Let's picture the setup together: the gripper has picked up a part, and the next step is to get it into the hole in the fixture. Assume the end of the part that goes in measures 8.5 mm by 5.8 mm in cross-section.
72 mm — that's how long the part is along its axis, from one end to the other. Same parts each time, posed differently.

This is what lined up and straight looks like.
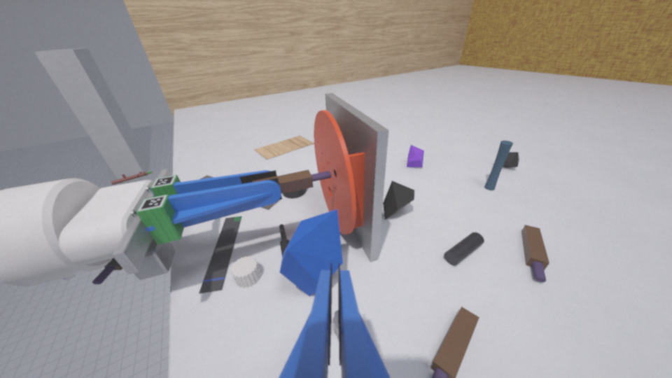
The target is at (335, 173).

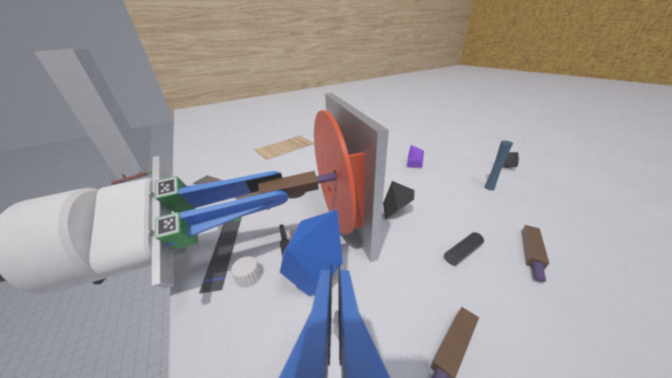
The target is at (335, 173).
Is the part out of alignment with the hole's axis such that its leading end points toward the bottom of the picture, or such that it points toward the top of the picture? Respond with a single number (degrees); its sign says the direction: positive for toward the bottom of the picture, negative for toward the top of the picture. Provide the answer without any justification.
0
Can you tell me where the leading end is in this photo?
(336, 175)
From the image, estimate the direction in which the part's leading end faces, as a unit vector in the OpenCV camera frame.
[0.96, -0.22, 0.20]
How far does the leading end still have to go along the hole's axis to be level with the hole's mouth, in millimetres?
0.3 mm

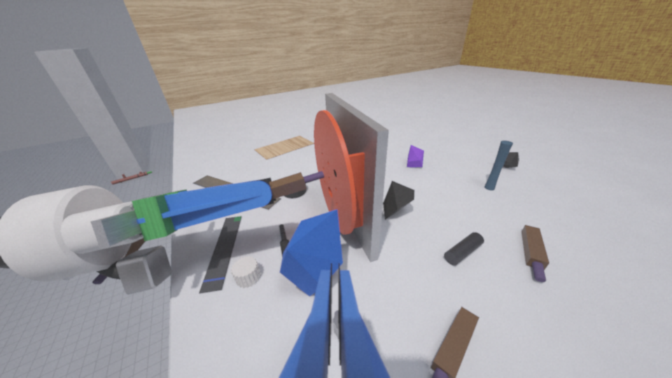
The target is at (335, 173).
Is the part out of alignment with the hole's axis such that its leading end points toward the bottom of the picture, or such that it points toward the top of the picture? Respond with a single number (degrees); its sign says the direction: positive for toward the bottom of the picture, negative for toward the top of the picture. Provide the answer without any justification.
-6
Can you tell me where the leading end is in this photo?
(323, 174)
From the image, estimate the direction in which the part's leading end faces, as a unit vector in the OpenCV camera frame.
[0.94, -0.31, 0.17]
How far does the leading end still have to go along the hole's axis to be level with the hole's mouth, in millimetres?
12.1 mm

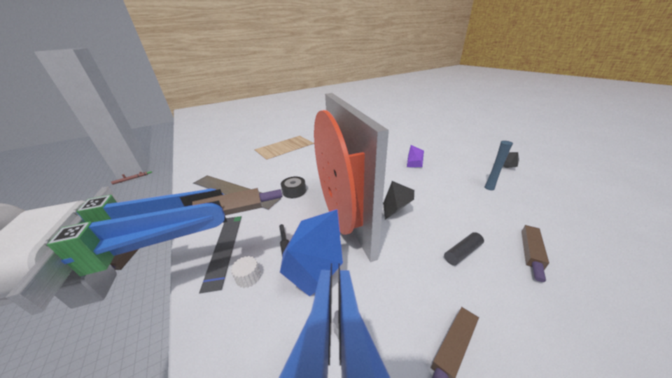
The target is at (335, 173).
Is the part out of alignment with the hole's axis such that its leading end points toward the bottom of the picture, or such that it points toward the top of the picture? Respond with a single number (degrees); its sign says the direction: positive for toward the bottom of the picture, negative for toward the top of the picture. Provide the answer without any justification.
0
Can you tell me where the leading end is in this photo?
(281, 193)
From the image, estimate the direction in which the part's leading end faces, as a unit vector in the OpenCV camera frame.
[0.95, -0.21, 0.24]
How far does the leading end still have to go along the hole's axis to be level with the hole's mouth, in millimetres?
53.6 mm

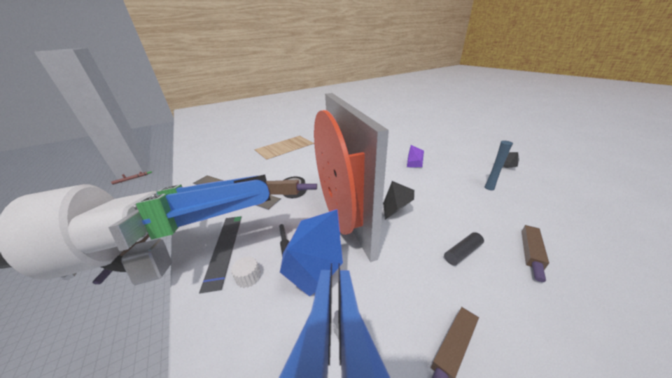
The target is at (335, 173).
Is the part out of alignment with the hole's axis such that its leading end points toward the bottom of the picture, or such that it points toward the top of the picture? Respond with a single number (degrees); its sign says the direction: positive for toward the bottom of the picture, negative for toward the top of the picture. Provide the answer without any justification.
+11
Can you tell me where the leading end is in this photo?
(317, 186)
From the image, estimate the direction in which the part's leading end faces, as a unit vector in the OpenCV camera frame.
[1.00, -0.02, -0.06]
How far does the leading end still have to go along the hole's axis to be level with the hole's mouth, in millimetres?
18.9 mm

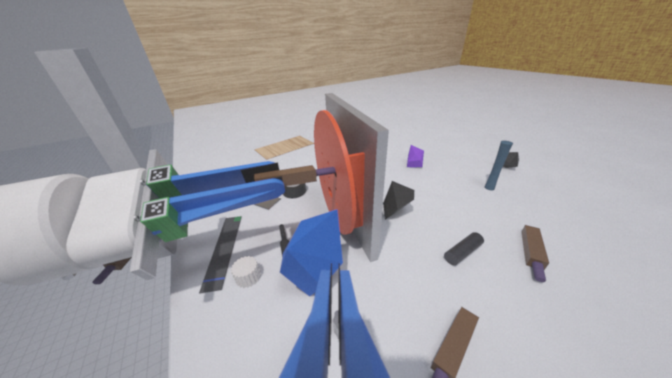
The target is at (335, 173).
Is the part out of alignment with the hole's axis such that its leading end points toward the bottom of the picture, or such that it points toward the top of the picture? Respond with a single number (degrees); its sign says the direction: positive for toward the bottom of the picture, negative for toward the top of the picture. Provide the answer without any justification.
+3
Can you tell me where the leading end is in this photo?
(334, 170)
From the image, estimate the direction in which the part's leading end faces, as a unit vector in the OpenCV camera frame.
[0.95, -0.16, 0.25]
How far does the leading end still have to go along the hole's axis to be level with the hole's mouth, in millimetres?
1.6 mm

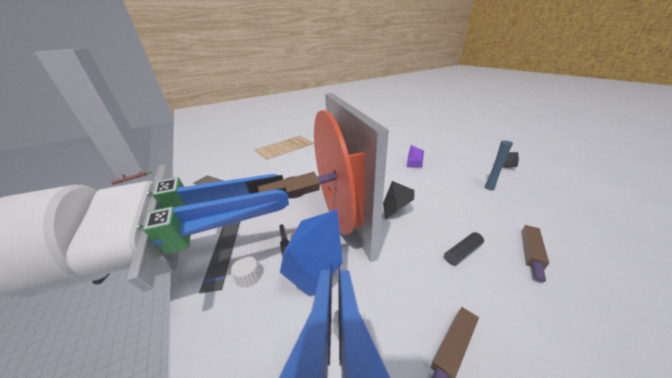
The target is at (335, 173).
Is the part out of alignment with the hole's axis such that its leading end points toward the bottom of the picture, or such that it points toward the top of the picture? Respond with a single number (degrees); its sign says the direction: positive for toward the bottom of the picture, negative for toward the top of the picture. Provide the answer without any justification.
-3
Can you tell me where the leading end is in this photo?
(335, 175)
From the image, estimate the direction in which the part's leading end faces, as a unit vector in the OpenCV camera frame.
[0.91, -0.27, 0.33]
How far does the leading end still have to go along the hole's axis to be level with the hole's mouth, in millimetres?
0.6 mm

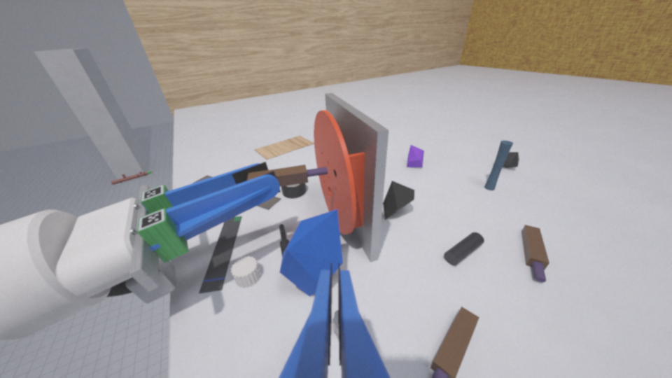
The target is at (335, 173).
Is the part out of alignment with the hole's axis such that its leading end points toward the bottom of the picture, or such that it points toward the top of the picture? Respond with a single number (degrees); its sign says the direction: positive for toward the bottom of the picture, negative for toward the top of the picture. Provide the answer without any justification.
+3
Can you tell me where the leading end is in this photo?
(327, 170)
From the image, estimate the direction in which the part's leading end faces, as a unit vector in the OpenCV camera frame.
[0.98, -0.15, 0.15]
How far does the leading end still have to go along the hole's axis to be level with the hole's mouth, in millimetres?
8.1 mm
